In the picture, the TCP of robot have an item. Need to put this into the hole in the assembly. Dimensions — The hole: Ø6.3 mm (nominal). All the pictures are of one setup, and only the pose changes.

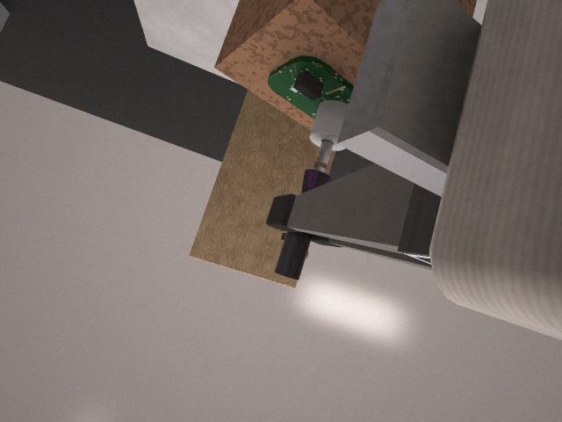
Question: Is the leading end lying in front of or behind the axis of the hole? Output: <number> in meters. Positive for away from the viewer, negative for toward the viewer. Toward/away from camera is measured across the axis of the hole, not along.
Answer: -0.0001
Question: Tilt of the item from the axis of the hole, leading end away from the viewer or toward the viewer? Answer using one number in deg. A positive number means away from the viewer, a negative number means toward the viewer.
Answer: -1
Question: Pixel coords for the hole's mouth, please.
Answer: [327, 142]
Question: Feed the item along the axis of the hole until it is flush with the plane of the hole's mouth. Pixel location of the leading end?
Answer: [327, 142]
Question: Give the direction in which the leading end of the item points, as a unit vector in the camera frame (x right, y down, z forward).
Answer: [0.30, -0.94, 0.14]

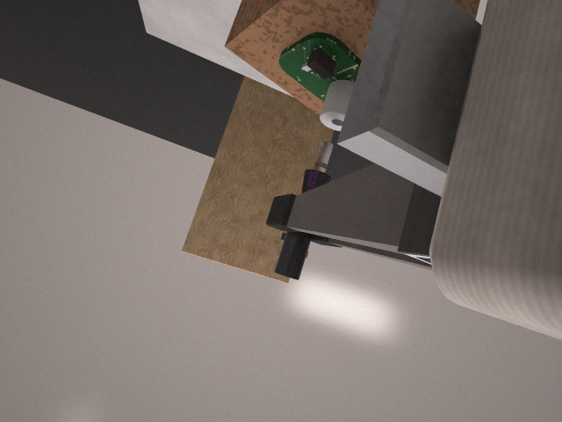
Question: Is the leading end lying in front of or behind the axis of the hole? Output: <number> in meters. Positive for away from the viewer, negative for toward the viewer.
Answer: 0.0003
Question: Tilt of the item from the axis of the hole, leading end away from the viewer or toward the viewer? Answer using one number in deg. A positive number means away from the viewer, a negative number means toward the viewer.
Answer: -1
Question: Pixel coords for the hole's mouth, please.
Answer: [337, 122]
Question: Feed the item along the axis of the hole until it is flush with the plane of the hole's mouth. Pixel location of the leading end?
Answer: [334, 121]
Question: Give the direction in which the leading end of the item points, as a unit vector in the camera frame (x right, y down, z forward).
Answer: [0.31, -0.94, 0.14]

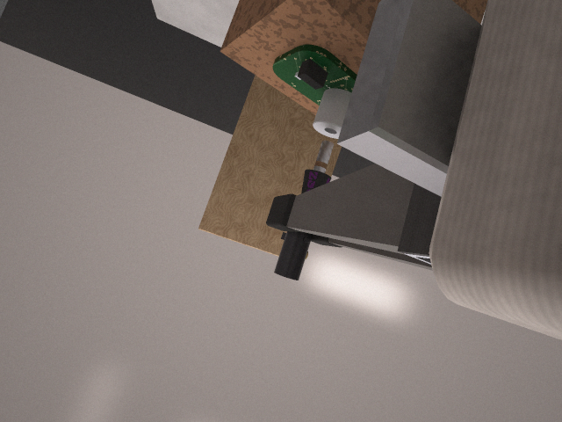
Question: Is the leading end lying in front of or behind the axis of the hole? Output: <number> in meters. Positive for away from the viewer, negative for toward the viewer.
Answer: -0.0026
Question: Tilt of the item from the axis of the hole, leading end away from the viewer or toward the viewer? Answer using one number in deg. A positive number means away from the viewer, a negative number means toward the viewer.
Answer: 1
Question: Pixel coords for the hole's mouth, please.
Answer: [330, 131]
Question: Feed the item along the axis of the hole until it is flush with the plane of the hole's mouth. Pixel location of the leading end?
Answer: [332, 129]
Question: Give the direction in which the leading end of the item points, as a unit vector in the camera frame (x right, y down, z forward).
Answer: [0.30, -0.95, 0.09]

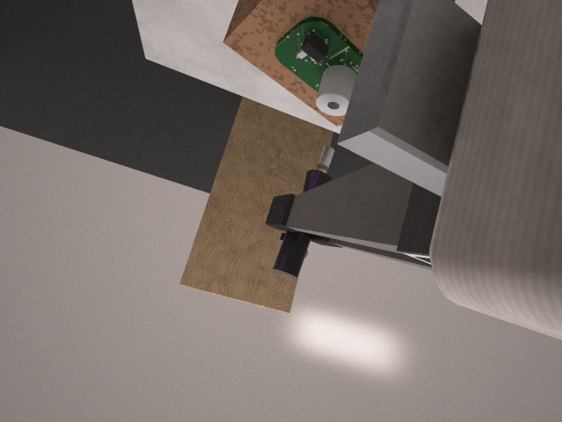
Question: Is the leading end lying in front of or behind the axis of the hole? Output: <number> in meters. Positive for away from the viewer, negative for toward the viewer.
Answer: 0.0033
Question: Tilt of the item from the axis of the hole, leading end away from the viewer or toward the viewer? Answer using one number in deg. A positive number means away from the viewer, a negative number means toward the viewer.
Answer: 3
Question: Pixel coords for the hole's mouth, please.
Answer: [333, 105]
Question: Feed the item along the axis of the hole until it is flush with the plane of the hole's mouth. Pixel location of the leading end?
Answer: [338, 110]
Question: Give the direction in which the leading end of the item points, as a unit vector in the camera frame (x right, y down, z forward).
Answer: [0.34, -0.89, 0.29]

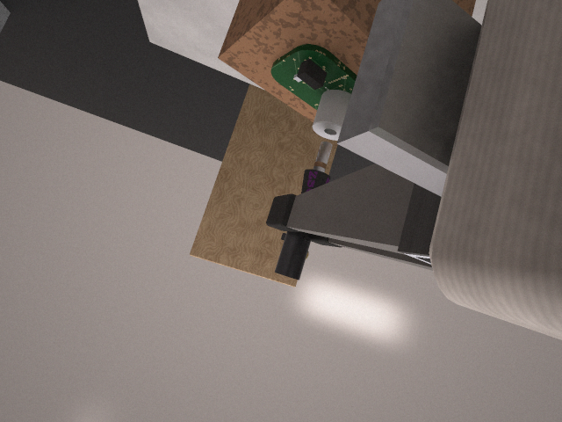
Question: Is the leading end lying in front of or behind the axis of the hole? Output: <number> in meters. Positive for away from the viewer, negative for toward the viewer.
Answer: 0.0000
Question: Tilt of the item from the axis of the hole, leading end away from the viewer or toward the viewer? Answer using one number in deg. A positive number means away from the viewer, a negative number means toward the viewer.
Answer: 0
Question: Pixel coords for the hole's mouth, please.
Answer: [330, 131]
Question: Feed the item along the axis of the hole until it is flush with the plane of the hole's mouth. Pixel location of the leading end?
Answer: [330, 131]
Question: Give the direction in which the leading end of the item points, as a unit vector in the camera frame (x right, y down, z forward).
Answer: [0.30, -0.94, 0.15]

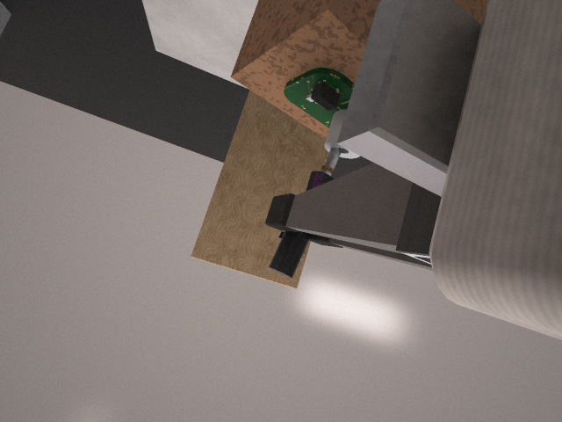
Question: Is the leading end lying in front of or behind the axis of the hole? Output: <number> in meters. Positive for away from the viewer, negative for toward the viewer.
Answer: 0.0006
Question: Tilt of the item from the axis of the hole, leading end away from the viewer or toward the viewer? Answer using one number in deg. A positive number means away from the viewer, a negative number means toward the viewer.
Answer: 6
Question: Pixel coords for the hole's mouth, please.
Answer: [342, 150]
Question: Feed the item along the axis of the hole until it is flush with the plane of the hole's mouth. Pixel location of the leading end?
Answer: [336, 149]
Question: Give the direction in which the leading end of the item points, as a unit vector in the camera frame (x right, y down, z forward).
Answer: [0.42, -0.87, 0.24]

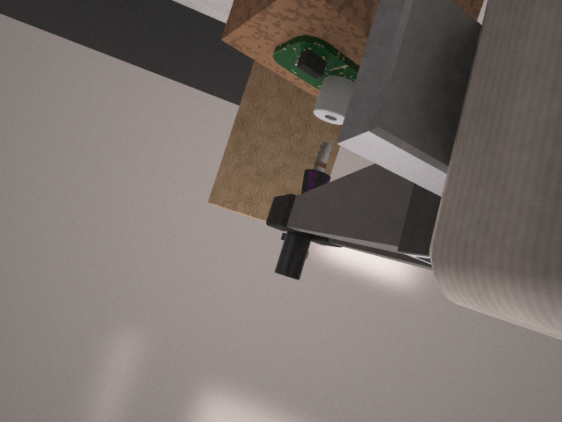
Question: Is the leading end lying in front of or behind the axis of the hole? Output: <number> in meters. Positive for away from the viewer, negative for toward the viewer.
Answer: -0.0052
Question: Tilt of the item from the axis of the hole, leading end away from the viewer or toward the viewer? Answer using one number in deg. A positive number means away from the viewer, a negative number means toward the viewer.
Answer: 10
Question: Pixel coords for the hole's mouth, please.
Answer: [330, 117]
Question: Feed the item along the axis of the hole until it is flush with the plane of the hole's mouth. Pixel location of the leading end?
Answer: [336, 116]
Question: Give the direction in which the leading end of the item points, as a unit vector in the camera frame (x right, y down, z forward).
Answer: [0.30, -0.94, 0.15]

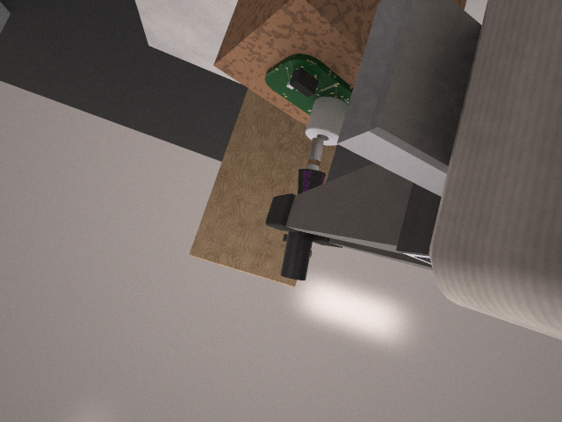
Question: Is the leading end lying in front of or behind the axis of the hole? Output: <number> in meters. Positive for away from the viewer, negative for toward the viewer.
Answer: -0.0082
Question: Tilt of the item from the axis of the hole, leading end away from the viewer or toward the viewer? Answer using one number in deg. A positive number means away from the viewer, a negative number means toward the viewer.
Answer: -5
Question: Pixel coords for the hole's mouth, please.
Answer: [322, 137]
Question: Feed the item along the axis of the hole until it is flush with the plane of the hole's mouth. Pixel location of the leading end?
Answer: [321, 129]
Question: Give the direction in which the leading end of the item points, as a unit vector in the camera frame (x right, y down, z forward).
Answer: [0.18, -0.98, 0.08]
